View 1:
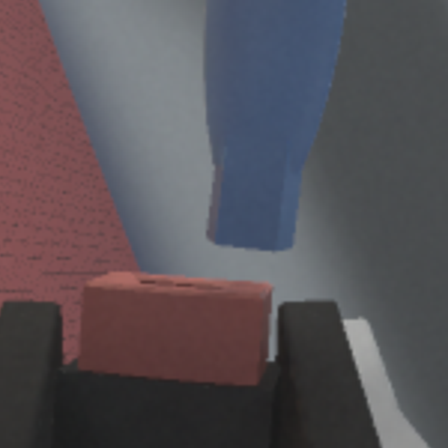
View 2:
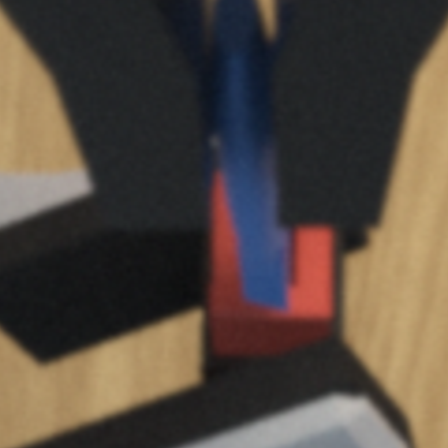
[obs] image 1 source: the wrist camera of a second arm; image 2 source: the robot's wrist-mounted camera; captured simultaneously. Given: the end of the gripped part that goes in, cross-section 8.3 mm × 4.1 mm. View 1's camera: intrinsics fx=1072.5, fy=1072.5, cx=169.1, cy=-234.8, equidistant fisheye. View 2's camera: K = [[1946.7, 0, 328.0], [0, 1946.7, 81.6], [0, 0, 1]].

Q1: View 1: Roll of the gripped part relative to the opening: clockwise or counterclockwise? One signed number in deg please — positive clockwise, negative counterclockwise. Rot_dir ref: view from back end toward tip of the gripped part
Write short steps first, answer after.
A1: Across its tip, its midline runs from (204, 241) to (289, 251)
Matched to the opening, that would run from (204, 241) to (289, 251)
So it's rolled about 0°
Final answer: 0
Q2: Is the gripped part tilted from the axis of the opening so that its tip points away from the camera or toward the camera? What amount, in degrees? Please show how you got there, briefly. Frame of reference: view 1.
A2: If it were straight, the gripped part would be seen about 86° from end-on
It's seen about 84° from end-on
Its back end leans 86 - 84 = 2° toward the camera, so its tip points away from the camera
Final answer: away, 2 degrees
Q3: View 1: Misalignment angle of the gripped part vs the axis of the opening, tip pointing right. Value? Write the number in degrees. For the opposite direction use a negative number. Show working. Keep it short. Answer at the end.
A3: Tip at (247, 246)
20 mm back along its center line: (271, 35)
If it were straight, that would be at (258, 35)
The difference has a component of 12.7 px right
At about 10.67 px/mm, that's 12.7 / 10.67 = 1.2 mm
Its back end leans asin(1.2 / 20) = 3° that way, so its tip points left
Final answer: -3
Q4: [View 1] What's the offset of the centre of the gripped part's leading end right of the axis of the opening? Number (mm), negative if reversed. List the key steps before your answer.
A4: Tip at (247, 246), opening at (182, 282)
Gap along the axis ≈ 3.9 mm
Pushed straight in, it lands at (244, 287)
Its miss has a component of 62.3 px right
Scale that way ≈ 10.91 px/mm
Offset = 62.3 / 10.91 = 5.7 mm
Final answer: 5.7
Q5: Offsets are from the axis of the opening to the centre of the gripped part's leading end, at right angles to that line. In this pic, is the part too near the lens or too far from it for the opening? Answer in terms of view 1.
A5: Too near
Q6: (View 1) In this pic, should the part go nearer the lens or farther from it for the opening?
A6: Farther
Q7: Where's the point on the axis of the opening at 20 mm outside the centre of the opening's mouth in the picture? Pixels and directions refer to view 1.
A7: (195, 73)
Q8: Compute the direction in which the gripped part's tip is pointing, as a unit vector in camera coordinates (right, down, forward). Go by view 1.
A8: [-0.12, 0.94, -0.32]
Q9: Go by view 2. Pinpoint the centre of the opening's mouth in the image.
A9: (271, 241)
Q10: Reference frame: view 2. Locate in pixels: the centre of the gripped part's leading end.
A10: (267, 273)
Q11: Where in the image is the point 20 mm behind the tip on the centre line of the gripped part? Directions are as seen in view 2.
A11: (254, 169)
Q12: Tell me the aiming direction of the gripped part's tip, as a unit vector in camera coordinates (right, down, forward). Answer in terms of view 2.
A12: [0.03, 0.52, 0.85]
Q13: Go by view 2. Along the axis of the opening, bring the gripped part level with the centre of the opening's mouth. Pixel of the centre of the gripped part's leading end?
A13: (268, 294)
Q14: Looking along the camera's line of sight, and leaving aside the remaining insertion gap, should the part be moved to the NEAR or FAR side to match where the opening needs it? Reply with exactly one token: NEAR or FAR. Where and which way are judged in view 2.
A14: FAR
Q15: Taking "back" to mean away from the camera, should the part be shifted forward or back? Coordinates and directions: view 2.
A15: back
